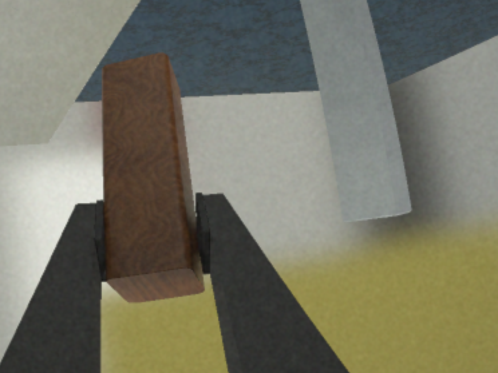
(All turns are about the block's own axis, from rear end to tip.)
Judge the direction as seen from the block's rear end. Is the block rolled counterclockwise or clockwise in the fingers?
Counterclockwise

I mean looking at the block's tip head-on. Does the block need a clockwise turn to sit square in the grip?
No

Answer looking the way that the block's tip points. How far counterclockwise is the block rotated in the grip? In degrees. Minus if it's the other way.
13

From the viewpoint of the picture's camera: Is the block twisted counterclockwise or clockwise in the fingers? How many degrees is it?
Counterclockwise, 13°
